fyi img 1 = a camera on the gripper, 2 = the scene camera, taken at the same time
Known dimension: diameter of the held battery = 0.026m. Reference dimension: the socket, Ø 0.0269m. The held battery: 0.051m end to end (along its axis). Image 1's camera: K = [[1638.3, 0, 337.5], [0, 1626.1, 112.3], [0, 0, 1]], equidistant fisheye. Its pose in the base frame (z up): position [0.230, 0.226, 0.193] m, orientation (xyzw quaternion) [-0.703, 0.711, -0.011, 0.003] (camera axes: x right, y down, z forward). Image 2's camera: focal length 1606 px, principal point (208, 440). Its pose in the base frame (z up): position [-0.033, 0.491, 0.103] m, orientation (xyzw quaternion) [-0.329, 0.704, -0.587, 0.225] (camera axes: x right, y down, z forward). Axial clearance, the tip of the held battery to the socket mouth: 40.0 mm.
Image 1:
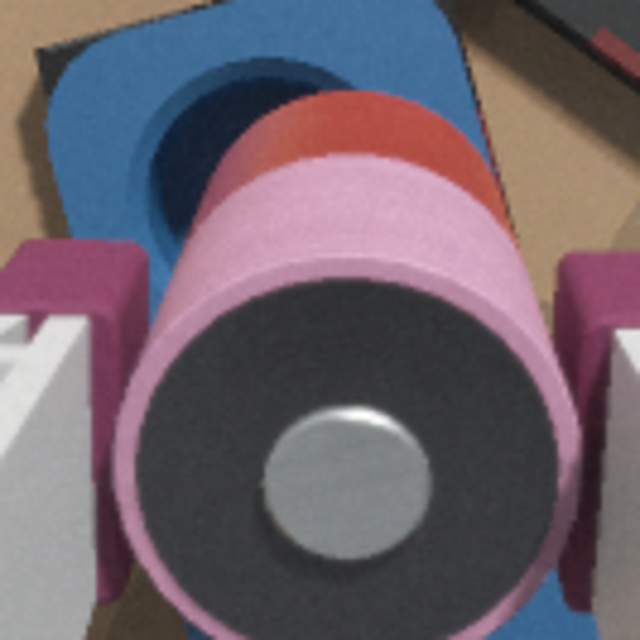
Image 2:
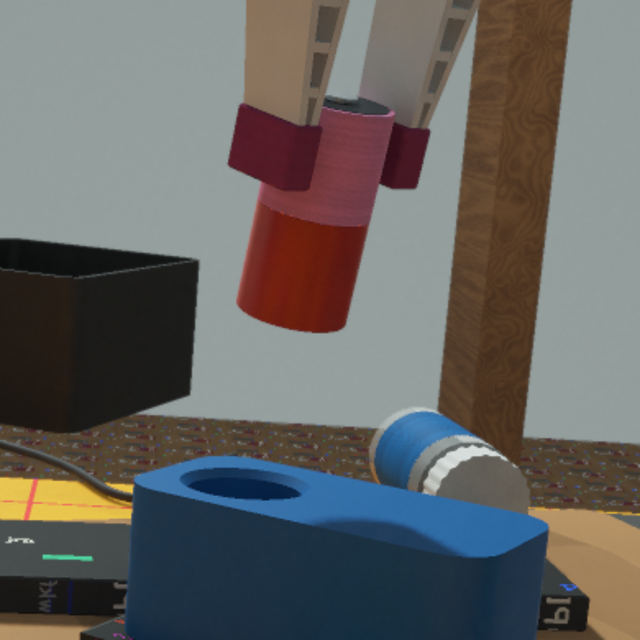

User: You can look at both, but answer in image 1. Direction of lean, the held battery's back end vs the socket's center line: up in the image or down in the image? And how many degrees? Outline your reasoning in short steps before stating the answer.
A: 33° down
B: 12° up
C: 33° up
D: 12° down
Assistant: Leading end at (352, 240)
50 mm back along its center line: (347, 479)
If it were straight, that would be at (372, 294)
The difference has a component of 188.0 px down in the image
At about 18.08 px/mm, that's 188.0 / 18.08 = 10.4 mm
Its back end leans asin(10.4 / 50) = 12° that way, so its leading end points up in the image
Answer: D

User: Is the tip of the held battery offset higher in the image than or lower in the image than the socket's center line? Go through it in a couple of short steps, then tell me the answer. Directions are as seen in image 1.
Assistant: Leading end at (352, 240), socket at (267, 198)
Gap along the axis ≈ 40.0 mm
Pushed straight in, it lands at (345, 219)
Its miss has a component of 20.3 px down in the image
Scale that way ≈ 9.16 px/mm
Offset = 20.3 / 9.16 = 2.2 mm
Answer: lower

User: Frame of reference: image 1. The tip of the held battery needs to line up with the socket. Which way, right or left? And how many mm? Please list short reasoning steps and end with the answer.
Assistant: Leading end at (352, 240), socket at (267, 198)
Gap along the axis ≈ 40.0 mm
Pushed straight in, it lands at (345, 219)
Its miss has a component of 77.5 px right
Scale that way ≈ 9.24 px/mm
Offset = 77.5 / 9.24 = 8.4 mm
Answer: 8.4 mm left
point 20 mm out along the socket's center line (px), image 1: (261, 205)
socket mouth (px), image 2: (245, 483)
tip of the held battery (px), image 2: (290, 313)
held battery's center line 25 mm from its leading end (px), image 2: (313, 209)
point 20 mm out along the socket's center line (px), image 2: (251, 399)
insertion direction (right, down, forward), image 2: [-0.07, 0.98, 0.21]
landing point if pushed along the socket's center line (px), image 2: (277, 481)
